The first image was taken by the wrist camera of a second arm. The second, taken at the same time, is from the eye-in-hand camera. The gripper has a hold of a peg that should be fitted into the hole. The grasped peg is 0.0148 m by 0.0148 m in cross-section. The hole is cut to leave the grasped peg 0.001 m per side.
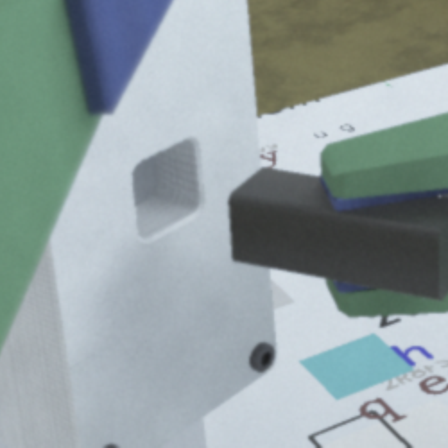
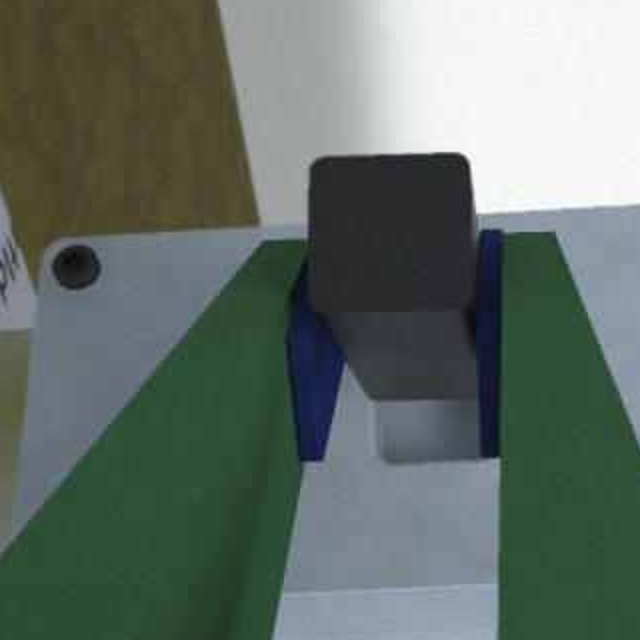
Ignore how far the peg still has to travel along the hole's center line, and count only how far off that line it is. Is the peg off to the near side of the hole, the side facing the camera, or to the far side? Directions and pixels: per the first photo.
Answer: far

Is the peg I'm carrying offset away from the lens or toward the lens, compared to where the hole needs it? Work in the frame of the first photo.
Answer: It's offset away from the lens.

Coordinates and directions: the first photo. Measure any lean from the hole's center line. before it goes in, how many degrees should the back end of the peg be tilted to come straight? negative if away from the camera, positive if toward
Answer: +12°

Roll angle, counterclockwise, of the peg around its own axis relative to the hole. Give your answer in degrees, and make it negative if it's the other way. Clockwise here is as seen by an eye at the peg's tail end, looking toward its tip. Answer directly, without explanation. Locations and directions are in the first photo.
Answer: -2

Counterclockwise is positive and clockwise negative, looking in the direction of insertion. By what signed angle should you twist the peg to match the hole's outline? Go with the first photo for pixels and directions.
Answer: +2°

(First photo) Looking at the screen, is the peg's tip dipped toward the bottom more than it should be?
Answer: Yes

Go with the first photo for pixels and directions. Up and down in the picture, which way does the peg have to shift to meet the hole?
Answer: Down

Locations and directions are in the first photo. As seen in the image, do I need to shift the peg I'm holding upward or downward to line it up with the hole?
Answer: downward

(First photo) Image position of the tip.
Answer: (249, 213)

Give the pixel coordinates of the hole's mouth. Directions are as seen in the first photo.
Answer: (169, 189)

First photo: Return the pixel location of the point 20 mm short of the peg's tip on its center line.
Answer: (342, 230)

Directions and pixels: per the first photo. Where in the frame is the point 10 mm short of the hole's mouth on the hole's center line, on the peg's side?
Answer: (204, 202)

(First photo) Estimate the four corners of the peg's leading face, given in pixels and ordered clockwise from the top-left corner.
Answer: (227, 195), (265, 163), (269, 231), (232, 264)

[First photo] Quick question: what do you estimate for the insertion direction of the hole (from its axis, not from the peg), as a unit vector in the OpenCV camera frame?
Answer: [-0.82, -0.19, 0.53]

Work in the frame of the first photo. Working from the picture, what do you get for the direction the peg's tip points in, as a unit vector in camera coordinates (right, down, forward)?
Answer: [-0.94, -0.12, 0.31]

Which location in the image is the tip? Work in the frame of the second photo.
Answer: (425, 339)

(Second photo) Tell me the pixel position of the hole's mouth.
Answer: (437, 400)

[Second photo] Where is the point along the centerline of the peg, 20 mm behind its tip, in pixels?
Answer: (411, 297)

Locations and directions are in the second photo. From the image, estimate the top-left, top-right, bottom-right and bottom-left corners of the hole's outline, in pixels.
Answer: (373, 348), (497, 341), (503, 455), (374, 462)

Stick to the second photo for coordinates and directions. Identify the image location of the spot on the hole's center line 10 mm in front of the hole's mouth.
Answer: (432, 367)

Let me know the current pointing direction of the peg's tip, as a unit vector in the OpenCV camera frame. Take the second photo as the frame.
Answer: [0.06, 0.20, 0.98]

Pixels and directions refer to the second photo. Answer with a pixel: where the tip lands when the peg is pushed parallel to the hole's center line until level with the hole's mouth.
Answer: (436, 412)

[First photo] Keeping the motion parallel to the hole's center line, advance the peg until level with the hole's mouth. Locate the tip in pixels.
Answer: (175, 187)

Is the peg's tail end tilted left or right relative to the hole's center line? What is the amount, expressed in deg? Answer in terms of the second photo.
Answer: 2 degrees left

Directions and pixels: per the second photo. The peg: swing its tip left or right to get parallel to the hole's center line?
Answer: Left
